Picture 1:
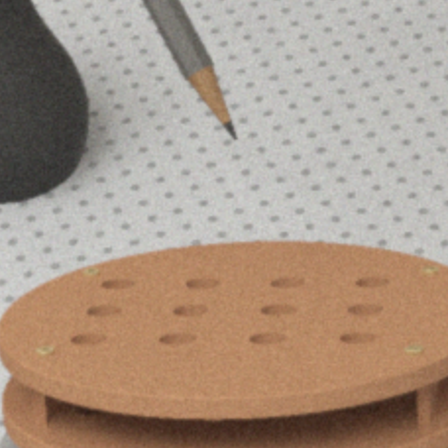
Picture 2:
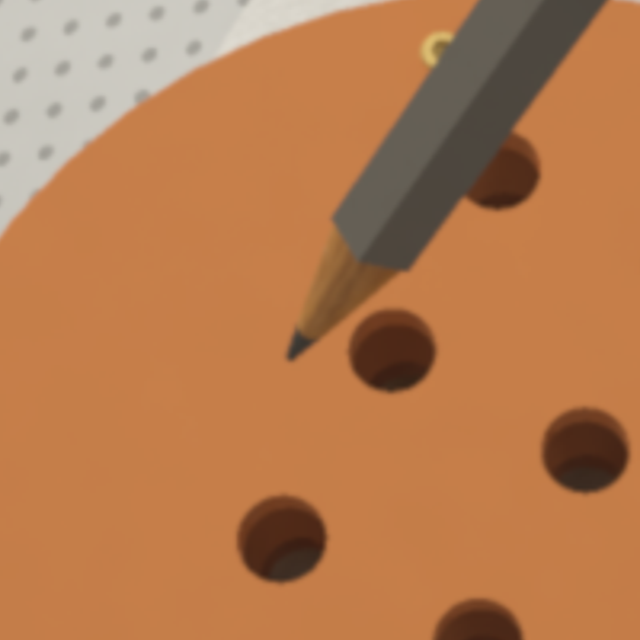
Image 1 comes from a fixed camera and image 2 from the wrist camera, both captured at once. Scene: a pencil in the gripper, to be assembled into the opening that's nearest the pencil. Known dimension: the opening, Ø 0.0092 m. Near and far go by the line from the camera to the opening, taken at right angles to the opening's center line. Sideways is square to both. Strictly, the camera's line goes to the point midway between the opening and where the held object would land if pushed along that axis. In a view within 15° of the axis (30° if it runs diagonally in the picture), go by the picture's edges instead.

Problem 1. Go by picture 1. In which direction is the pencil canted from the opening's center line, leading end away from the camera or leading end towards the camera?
towards
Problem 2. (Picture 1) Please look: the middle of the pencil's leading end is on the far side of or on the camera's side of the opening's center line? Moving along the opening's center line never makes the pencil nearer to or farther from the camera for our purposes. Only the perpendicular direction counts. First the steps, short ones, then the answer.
Picture 1: leading end at [236, 139], opening at [267, 338]
Picture 2: leading end at [290, 357], opening at [281, 538]
Let g be the gap along the axis, d the offset away from picture 1's camera, and s the offset to the right in picture 1
s ≈ -5.5 mm
In picture 1 it looks 49.0 mm out along the axis: 0.95 g + 0.32 d = 49.0
In picture 2 it looks 13.0 mm out along the axis: 0.26 g - 0.72 d - 0.64 s = 13.0
Solving: g = 49.9 mm, d = 4.9 mm
=> far side
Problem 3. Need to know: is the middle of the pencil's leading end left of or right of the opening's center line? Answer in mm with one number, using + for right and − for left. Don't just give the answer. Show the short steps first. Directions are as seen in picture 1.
Leading end at [236, 139], opening at [267, 338]
Gap along the axis ≈ 50.1 mm
Pushed straight in, it lands at [245, 333]
Its miss has a component of 22.0 px left
Scale that way ≈ 4.02 px/mm
Offset = 22.0 / 4.02 = 5.5 mm
=> -5.5
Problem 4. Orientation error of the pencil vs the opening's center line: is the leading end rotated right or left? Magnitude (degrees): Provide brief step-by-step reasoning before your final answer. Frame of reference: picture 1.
Leading end at [236, 139]
30 mm back along its center line: [178, 32]
If it were straight, that would be at [230, 19]
The difference has a component of 52.9 px left
At about 4.1 px/mm, that's 52.9 / 4.1 = 12.9 mm
Its back end leans asin(12.9 / 30) = 25° that way, so its leading end points right
=> right, 25°
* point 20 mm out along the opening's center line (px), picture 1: [264, 261]
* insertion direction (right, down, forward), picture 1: [0.04, 0.96, 0.26]
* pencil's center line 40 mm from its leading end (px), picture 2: [498, 61]
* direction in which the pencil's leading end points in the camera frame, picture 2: [-0.46, 0.52, 0.72]
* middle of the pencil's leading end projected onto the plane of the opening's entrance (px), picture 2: [347, 505]
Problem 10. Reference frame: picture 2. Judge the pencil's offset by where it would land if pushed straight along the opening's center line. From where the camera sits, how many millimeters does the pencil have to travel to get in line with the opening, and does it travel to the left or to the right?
7.3 mm, to the left
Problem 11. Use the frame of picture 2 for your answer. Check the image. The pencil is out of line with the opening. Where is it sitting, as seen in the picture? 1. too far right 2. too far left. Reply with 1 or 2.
1
